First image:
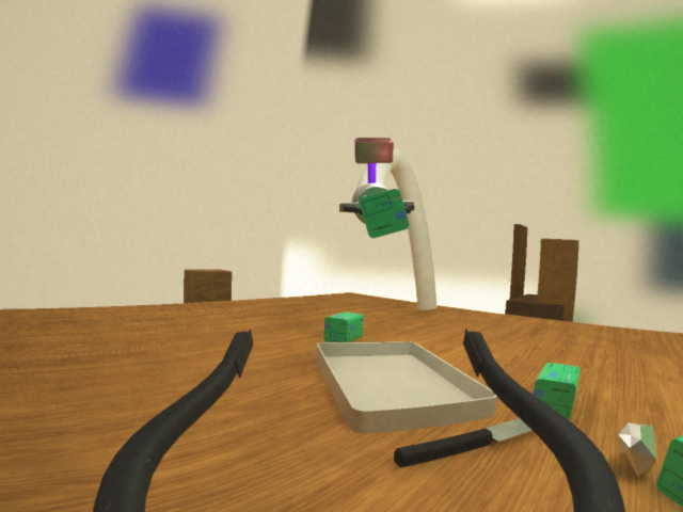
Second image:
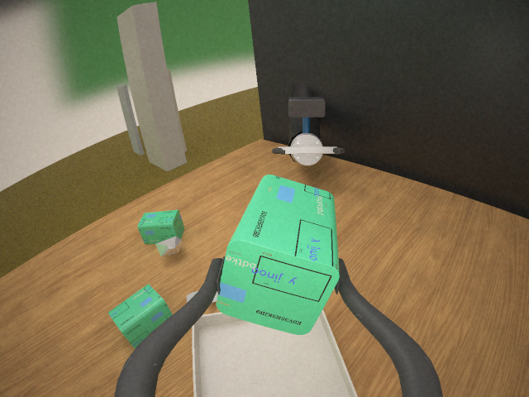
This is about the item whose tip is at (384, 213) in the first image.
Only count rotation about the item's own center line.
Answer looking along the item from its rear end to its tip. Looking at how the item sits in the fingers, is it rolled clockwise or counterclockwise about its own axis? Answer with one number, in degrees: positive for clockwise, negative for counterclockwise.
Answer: 15
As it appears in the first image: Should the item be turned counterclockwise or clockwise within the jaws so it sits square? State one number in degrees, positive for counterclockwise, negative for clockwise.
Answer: -15
